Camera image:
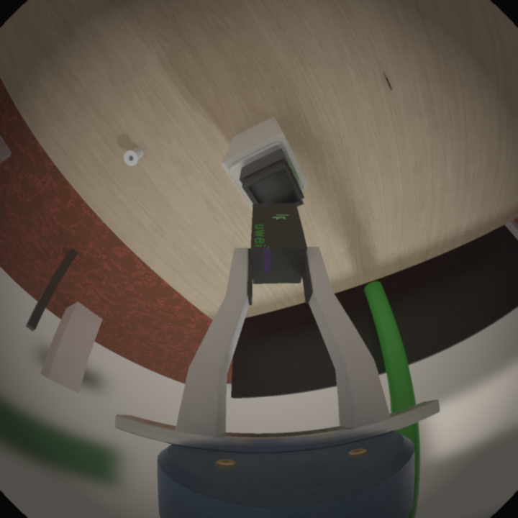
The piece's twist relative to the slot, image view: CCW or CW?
CW
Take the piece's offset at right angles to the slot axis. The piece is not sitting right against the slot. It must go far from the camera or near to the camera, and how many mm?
Far from the camera, by 5 mm.
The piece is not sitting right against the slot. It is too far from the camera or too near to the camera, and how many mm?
Too near to the camera, by 5 mm.
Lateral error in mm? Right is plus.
-2 mm
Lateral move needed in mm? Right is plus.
2 mm
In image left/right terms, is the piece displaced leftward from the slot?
Yes
